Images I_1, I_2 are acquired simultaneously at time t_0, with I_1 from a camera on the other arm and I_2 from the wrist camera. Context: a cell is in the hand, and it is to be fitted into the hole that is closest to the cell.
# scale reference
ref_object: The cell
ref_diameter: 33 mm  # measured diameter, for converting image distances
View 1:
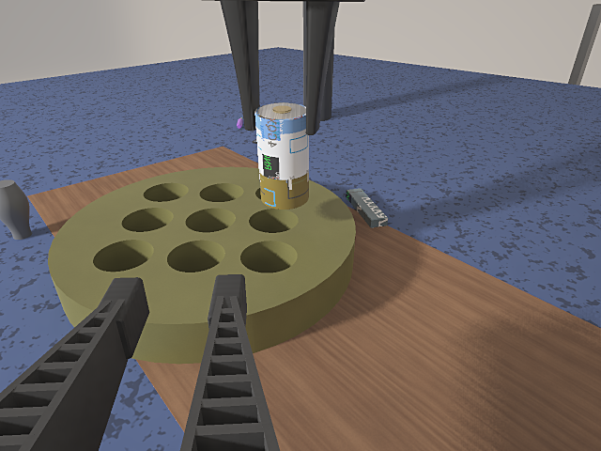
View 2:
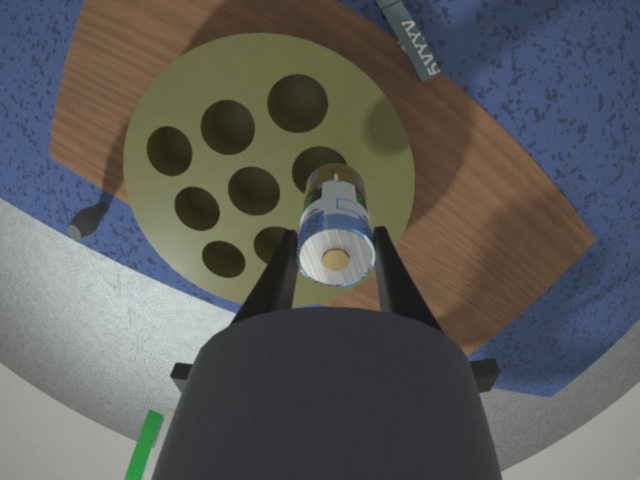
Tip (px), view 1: (284, 197)
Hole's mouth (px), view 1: (273, 220)
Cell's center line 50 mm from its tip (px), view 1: (282, 127)
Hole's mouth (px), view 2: (320, 173)
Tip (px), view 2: (335, 189)
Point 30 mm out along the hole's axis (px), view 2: (317, 193)
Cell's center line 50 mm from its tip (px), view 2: (335, 242)
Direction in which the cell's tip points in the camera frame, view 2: [0.04, -0.60, 0.80]
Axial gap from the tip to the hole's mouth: 0.0204 m
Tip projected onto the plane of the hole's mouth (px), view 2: (335, 176)
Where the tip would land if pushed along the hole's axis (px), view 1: (285, 223)
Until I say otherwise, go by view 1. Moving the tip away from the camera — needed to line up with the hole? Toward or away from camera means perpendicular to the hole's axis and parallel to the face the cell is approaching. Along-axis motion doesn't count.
Yes
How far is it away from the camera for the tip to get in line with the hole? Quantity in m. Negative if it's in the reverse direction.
0.0048
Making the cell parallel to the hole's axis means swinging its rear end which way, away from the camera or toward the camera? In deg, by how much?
Away, 4 degrees
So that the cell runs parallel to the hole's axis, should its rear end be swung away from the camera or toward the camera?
Away
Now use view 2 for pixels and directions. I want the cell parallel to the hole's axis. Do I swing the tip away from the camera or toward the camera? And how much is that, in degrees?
Away, 4 degrees
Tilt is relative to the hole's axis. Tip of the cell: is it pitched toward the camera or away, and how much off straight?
Toward, 4°
